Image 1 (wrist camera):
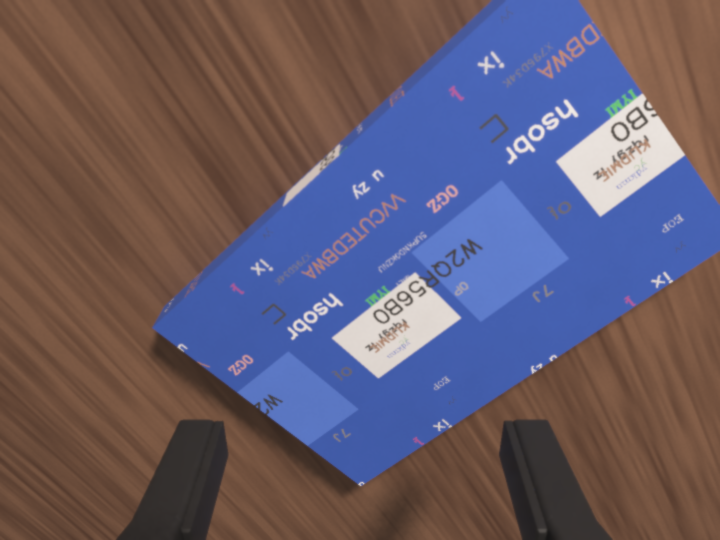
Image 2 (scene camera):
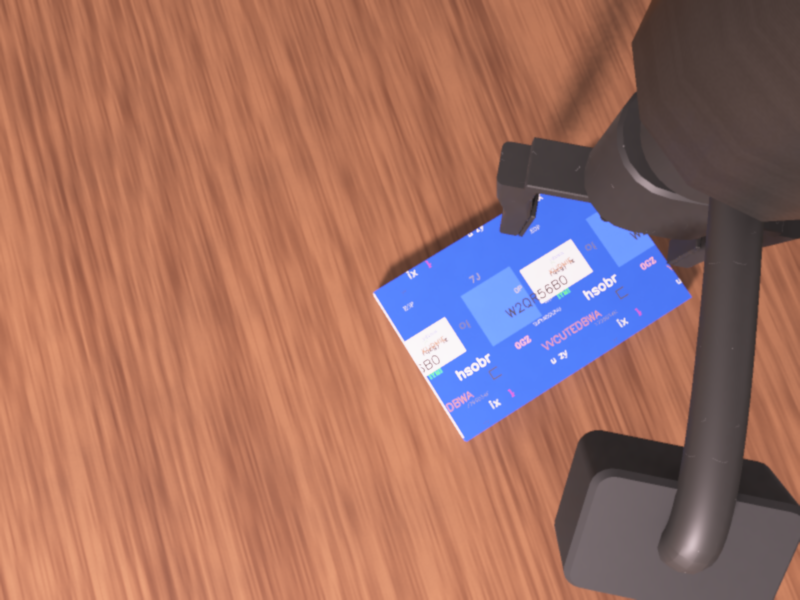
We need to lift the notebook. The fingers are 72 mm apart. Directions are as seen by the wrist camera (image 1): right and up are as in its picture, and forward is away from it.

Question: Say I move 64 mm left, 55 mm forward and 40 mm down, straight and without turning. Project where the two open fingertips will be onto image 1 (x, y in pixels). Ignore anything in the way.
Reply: (81, 505) and (283, 505)

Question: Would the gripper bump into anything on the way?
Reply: No

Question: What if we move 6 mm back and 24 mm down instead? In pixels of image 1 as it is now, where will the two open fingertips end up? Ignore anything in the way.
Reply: (221, 539) and (506, 539)

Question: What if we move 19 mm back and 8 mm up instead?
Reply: (207, 424) and (520, 424)

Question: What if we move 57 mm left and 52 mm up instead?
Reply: (11, 239) and (284, 239)

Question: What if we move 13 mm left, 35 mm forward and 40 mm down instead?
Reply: (211, 530) and (434, 530)

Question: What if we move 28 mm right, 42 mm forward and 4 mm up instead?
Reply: (338, 389) and (554, 389)

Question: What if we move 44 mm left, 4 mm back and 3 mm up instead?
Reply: (48, 429) and (330, 429)
